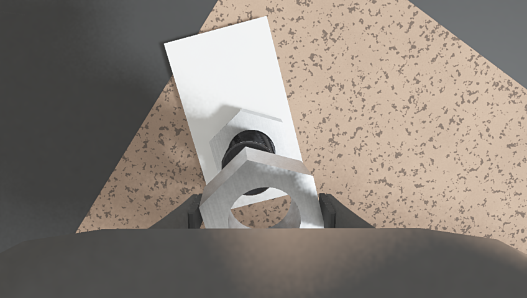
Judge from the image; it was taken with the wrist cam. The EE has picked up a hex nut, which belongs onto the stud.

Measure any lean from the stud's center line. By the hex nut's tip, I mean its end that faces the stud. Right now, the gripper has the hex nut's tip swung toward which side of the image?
Left
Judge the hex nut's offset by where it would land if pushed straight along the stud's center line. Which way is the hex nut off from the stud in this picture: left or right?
right
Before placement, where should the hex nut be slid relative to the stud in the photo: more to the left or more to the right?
It should be slid more to the left.
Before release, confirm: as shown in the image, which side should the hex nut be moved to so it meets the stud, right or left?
Left
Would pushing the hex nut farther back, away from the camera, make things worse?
Yes
